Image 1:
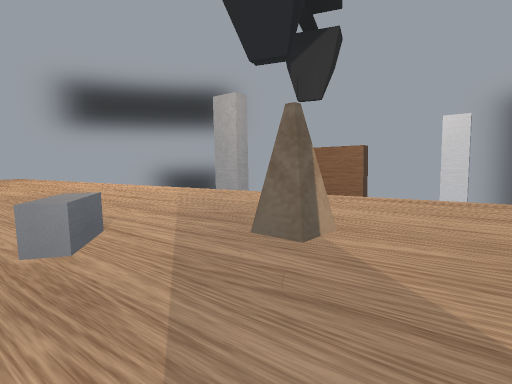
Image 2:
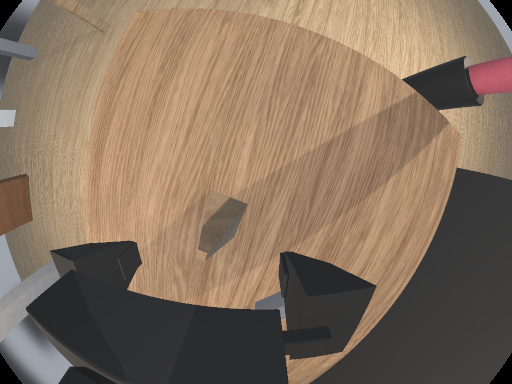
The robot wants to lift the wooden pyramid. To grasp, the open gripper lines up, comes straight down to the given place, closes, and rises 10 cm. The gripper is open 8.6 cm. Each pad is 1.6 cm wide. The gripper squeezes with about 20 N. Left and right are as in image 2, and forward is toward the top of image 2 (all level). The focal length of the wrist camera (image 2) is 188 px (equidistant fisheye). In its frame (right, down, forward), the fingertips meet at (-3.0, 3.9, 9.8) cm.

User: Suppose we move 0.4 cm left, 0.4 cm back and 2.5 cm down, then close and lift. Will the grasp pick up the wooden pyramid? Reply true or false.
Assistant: true

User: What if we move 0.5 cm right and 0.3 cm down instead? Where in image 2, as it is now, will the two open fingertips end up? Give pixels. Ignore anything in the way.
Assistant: (148, 251) and (287, 260)

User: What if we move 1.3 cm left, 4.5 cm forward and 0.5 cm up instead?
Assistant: (105, 184) and (255, 184)
